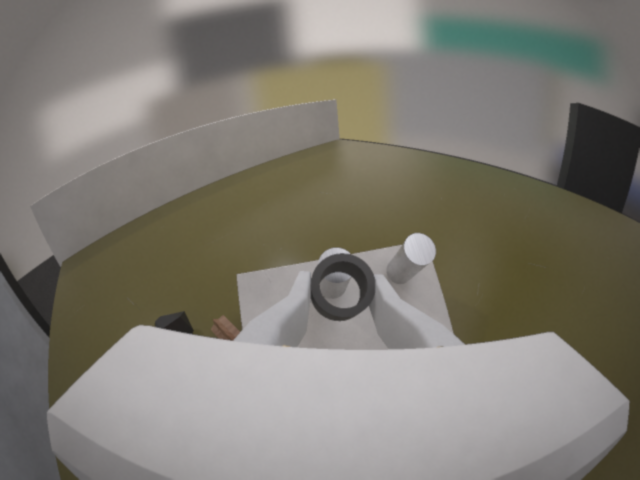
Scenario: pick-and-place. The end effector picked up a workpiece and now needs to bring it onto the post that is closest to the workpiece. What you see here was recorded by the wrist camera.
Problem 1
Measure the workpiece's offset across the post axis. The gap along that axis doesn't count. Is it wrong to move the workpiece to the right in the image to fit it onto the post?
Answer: Yes

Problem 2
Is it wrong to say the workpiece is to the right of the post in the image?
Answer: No

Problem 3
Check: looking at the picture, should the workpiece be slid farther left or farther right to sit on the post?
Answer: Farther left

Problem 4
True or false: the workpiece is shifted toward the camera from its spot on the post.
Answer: True

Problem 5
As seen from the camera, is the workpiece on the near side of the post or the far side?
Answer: near

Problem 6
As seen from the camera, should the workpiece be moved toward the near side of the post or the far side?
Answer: far
